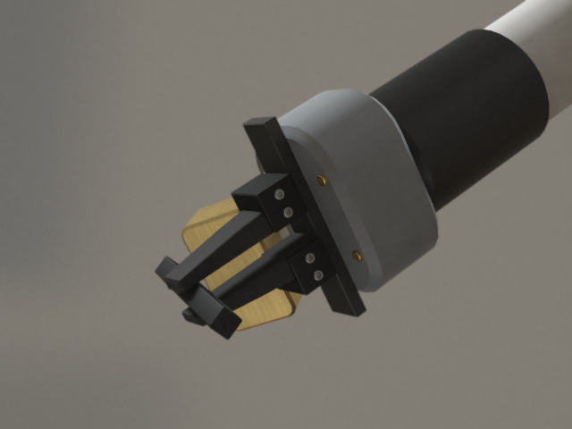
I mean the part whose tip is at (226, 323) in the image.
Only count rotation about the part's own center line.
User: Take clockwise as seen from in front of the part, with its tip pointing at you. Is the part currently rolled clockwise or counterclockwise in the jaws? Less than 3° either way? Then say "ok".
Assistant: counterclockwise
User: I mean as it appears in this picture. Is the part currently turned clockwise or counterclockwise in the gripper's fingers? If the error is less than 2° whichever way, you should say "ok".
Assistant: counterclockwise
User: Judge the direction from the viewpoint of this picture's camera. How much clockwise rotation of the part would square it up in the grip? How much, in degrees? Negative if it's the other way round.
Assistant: +26
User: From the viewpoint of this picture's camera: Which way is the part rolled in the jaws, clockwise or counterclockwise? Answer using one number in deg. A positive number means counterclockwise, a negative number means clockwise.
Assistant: +26
